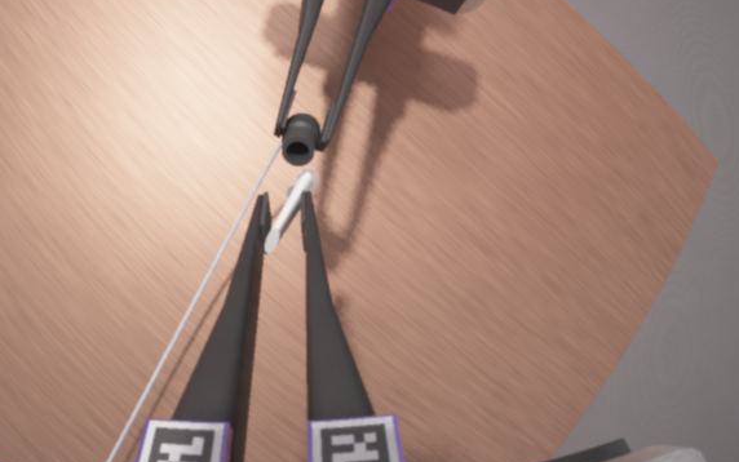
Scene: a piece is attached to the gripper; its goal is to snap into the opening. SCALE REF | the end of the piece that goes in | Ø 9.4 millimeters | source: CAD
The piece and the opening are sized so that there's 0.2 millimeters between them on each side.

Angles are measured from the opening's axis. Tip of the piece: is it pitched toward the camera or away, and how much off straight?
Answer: Toward, 3°
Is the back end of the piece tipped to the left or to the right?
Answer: left
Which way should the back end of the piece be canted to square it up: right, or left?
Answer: It should be canted right.
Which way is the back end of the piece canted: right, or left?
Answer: It's canted left.
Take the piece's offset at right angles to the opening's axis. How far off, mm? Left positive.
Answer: -6.3 mm
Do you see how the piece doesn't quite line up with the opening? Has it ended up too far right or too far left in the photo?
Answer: It's ended up too far right.
